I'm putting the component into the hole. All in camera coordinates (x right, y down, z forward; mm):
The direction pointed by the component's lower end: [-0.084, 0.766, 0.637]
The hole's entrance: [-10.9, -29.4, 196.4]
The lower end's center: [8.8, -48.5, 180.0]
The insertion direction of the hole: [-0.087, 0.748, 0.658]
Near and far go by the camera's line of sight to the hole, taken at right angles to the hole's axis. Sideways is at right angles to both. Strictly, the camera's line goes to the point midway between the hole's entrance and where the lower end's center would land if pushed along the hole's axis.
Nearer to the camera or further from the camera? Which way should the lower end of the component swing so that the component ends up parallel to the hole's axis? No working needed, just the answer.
Further
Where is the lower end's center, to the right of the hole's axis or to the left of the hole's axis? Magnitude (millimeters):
Right, 17.4 mm
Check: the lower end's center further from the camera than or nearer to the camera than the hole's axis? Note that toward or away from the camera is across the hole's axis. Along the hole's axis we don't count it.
Further
